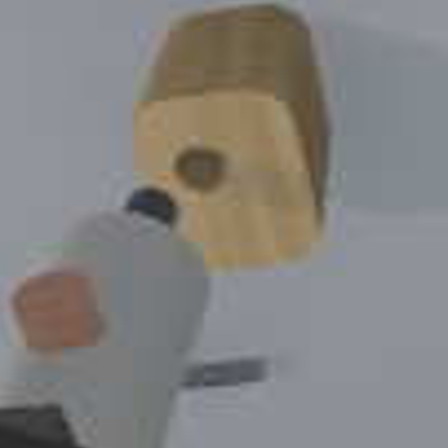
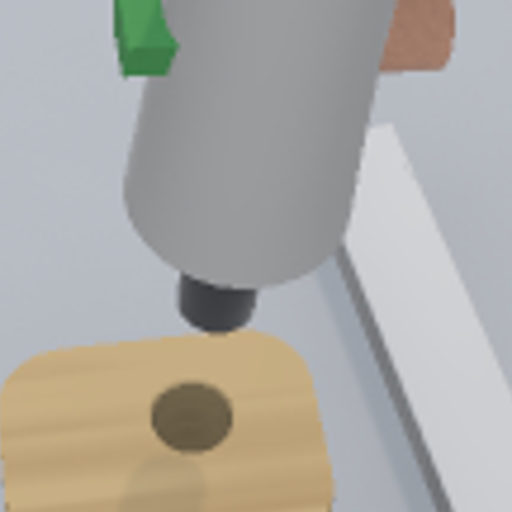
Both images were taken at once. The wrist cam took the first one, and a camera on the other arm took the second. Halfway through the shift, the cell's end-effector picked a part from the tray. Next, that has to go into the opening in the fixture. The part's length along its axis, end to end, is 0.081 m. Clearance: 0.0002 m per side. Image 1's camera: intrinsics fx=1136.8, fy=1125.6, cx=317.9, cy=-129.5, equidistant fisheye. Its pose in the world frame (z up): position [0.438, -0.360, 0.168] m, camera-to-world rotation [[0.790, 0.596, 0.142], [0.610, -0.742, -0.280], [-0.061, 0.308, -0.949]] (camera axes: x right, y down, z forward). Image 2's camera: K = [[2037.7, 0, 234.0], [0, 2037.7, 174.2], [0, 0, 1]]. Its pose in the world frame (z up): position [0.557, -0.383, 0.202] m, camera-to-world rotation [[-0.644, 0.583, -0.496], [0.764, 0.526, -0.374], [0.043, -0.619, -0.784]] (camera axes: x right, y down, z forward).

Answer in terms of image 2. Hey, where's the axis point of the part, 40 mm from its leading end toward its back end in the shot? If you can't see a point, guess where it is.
(272, 26)
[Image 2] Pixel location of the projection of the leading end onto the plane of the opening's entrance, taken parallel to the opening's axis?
(210, 376)
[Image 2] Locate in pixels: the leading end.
(215, 302)
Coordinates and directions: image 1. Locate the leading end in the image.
(152, 209)
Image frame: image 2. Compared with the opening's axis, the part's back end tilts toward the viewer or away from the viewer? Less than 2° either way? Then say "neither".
neither
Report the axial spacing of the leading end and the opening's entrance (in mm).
13.0 mm
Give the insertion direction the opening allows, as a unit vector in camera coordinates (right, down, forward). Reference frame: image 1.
[0.06, -0.31, 0.95]
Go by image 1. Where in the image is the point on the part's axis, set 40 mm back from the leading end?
(90, 392)
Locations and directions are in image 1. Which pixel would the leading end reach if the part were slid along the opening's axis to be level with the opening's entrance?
(169, 159)
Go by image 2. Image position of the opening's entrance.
(192, 416)
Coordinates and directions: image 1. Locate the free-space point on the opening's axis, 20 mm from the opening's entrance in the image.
(179, 251)
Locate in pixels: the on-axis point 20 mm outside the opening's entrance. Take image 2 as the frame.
(198, 300)
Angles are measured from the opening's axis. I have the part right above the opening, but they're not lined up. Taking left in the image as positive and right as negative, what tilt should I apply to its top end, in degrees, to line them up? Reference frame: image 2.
4.5°
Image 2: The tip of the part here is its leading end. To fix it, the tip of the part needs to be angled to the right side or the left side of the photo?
It needs to be angled to the right side.
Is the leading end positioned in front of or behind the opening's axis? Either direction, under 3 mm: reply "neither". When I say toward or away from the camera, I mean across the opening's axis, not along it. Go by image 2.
Behind
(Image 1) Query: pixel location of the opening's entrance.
(202, 170)
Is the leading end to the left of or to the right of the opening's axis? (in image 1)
Left
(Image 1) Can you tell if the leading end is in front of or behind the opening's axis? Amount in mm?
In front, 0.1 mm
